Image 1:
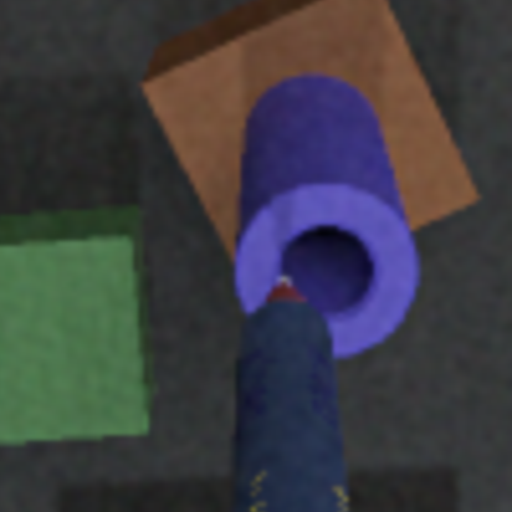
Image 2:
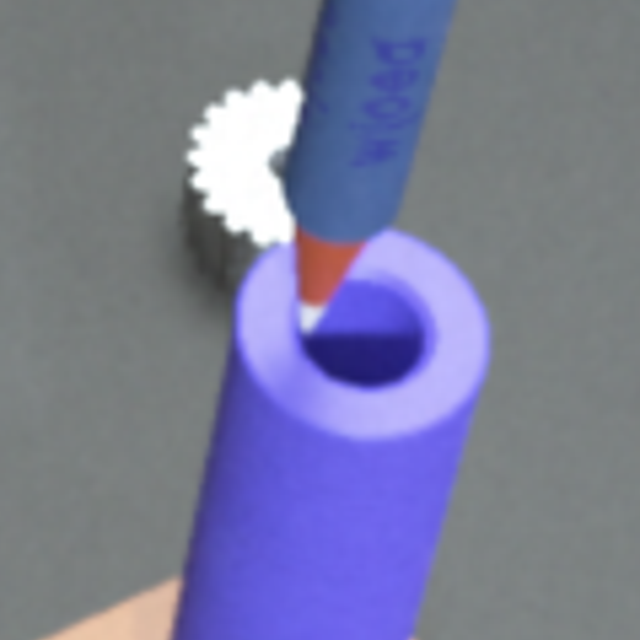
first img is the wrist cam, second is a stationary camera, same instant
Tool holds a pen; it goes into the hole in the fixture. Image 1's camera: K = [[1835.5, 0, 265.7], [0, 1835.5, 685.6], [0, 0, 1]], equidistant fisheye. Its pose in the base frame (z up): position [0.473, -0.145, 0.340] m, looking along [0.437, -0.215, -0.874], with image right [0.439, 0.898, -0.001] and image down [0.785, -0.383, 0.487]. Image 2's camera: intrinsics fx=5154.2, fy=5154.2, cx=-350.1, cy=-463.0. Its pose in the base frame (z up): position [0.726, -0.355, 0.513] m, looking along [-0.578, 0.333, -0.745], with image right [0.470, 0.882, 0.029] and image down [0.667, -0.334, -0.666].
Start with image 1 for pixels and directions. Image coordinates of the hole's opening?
(326, 272)
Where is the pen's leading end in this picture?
(282, 279)
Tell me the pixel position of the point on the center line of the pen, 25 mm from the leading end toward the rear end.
(285, 351)
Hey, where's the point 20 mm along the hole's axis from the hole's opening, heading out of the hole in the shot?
(331, 320)
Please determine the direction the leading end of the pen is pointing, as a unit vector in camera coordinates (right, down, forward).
[0.00, -0.52, 0.85]
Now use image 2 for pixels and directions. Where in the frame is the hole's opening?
(362, 328)
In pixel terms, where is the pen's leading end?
(305, 325)
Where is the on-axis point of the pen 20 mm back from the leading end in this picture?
(336, 206)
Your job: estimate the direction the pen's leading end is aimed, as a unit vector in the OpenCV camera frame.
[-0.03, 0.64, 0.77]
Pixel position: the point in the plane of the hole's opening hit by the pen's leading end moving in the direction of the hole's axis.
(303, 334)
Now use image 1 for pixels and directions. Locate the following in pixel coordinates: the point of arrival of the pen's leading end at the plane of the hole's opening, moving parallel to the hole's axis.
(282, 276)
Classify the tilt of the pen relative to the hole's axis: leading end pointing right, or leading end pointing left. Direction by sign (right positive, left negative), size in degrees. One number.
0
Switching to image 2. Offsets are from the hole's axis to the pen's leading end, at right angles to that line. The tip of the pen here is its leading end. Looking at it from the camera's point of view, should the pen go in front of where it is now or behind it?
behind
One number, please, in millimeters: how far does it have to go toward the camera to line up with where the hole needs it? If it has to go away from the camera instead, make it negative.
-2.2 mm
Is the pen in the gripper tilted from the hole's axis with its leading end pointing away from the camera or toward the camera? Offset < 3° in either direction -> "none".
none
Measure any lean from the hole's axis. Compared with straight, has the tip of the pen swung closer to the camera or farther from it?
farther
